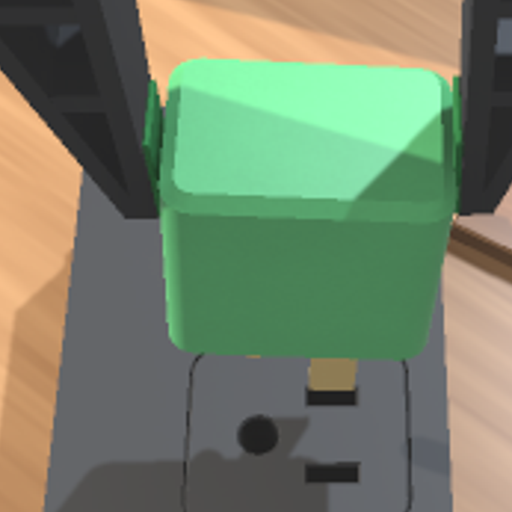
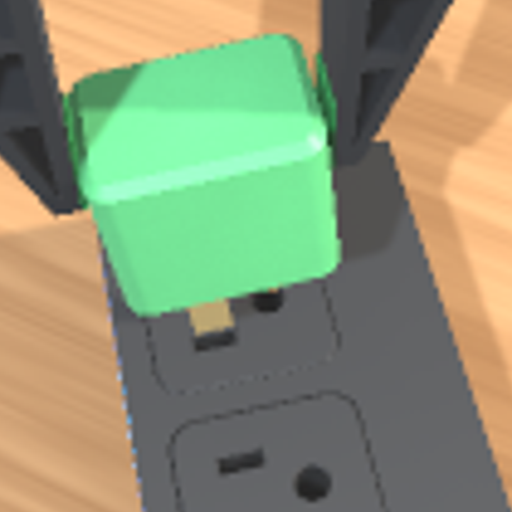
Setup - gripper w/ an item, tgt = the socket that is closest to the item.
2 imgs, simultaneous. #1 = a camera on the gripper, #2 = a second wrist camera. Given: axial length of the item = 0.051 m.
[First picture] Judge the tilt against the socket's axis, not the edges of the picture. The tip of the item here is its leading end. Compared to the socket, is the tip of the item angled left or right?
Left.

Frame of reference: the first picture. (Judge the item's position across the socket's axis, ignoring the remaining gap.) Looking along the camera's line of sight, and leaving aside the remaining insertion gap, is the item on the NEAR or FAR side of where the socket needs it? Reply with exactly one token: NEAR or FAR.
FAR

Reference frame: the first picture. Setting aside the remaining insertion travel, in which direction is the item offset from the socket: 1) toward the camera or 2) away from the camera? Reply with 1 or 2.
2

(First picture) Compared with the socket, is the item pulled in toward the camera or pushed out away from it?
Pushed out
